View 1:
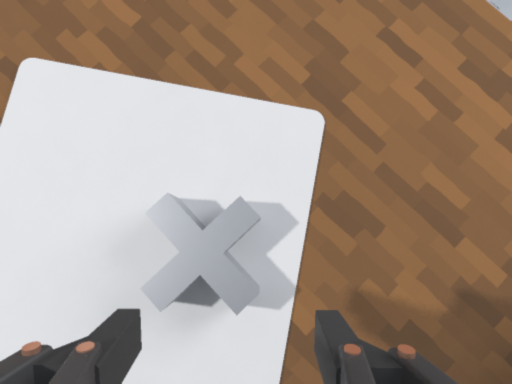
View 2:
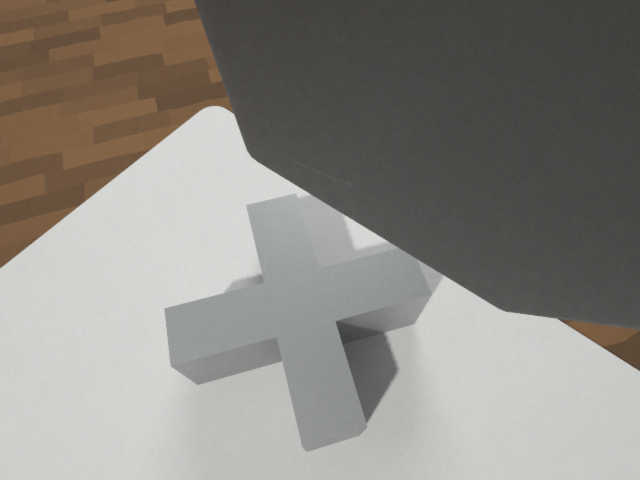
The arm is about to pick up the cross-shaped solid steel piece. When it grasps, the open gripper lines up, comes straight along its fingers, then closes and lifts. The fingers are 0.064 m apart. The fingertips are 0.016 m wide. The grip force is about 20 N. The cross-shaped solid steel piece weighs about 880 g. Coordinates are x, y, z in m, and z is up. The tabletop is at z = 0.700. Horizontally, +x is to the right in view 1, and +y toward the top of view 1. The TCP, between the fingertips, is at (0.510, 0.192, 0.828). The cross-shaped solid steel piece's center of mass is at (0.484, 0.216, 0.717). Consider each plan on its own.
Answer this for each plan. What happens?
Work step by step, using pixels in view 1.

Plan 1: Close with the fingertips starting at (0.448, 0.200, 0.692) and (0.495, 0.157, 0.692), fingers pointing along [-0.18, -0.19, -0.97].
Open fingertips: (163, 269) and (222, 327)
Their height above the table: -0.008 m
Way in: a finger hits the table at (163, 253).
Answer: A finger hits the table on the way in.

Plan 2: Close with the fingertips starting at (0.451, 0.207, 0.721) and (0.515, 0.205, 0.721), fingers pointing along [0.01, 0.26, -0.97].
Open fingertips: (157, 263) and (248, 266)
Their height above the table: 0.021 m
Way in: a finger hits the cross-shaped solid steel piece at (253, 286).
Answer: A finger hits the cross-shaped solid steel piece on the way in.
